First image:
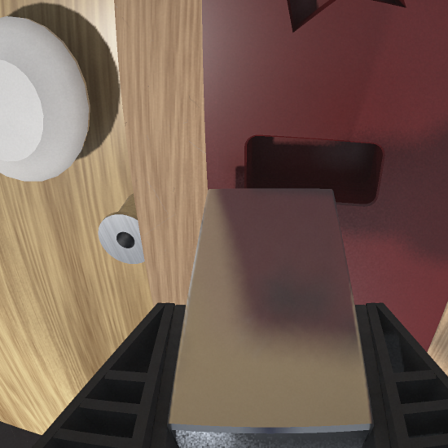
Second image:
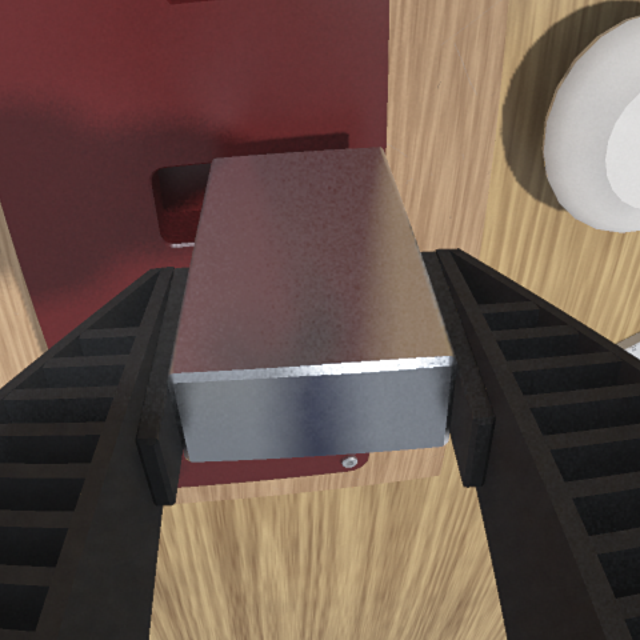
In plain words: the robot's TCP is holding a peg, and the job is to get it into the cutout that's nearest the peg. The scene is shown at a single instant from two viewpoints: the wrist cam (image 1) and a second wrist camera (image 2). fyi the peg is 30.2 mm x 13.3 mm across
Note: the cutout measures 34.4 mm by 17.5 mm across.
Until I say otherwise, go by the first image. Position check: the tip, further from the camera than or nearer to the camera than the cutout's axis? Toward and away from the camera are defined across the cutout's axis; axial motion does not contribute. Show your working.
The first image: tip at (270, 209), cutout at (313, 171)
The second image: tip at (299, 185), cutout at (243, 201)
Let g be the gap along the axis, d the offset away from the first image's camera, and s the offset to the right in the first image
s ≈ -10.1 mm
In the first image it looks 9.0 mm out along the axis: 0.44 g + 0.89 d + 0.09 s = 9.0
In the second image it looks -2.0 mm out along the axis: 0.52 g - 0.85 d - 0.02 s = -2.0
Solving: g = 7.7 mm, d = 7.3 mm
Answer: further

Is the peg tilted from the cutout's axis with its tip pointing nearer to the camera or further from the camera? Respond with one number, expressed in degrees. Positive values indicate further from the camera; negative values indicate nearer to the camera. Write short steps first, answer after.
If it were straight, the peg would be seen about 32° from end-on
It's seen about 38° from end-on
Its rear end leans 38 - 32 = 6° further from the camera, so its tip points nearer to the camera
Answer: -6

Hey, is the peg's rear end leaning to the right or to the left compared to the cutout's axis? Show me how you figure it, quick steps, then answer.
Tip at (270, 209)
50 mm back along its center line: (270, 393)
If it were straight, that would be at (244, 375)
The difference has a component of 26.3 px to the right
At about 6.2 px/mm, that's 26.3 / 6.2 = 4.2 mm
Its rear end leans asin(4.2 / 50) = 5° that way, so its tip points to the left
Answer: right

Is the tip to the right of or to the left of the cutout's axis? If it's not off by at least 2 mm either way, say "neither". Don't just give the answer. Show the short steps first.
Tip at (270, 209), cutout at (313, 171)
Gap along the axis ≈ 7.9 mm
Pushed straight in, it lands at (272, 193)
Its miss has a component of 38.9 px to the left
Scale that way ≈ 3.86 px/mm
Offset = 38.9 / 3.86 = 10.1 mm
Answer: left

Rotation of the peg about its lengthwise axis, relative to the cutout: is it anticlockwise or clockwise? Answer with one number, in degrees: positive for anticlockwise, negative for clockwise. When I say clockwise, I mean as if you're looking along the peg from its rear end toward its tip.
1
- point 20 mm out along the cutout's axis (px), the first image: (314, 213)
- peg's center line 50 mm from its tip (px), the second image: (311, 360)
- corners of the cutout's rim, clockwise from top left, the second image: (148, 170), (331, 153), (332, 231), (161, 246)
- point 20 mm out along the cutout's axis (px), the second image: (249, 262)
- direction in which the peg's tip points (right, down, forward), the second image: [0.01, -0.54, 0.84]
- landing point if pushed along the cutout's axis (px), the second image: (294, 164)
